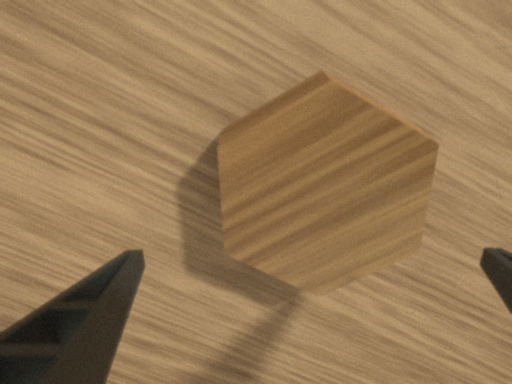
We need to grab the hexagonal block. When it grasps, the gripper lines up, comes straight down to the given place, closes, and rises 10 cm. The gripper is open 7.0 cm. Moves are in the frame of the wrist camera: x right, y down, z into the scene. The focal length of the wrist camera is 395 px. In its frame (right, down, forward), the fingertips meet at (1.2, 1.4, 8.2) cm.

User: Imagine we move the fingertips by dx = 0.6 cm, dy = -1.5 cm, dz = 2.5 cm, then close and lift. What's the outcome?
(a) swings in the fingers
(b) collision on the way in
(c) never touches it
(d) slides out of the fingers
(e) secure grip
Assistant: e

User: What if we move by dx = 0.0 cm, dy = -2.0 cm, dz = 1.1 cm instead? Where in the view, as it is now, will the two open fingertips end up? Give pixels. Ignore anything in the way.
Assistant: (156, 166) and (455, 163)

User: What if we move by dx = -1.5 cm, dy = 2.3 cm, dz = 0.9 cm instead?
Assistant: (91, 348) and (393, 348)

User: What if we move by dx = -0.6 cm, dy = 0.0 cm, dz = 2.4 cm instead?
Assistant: (147, 243) and (407, 241)
